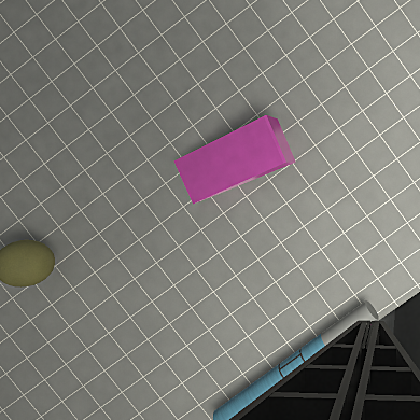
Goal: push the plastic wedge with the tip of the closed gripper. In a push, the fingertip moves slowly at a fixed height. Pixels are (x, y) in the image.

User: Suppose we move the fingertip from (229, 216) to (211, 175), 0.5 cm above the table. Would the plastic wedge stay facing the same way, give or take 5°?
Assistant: No
